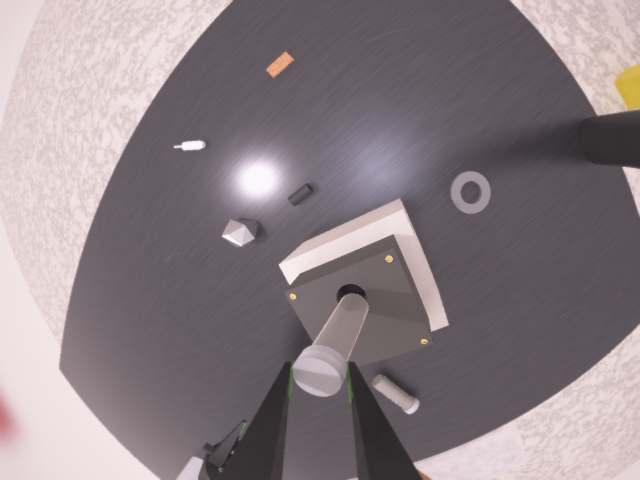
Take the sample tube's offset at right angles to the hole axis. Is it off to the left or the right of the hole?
right
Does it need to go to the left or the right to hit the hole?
left
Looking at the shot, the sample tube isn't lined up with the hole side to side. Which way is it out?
Right
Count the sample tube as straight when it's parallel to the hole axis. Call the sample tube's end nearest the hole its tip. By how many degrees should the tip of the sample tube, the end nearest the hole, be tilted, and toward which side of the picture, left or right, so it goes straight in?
5° to the left
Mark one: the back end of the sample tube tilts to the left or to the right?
left
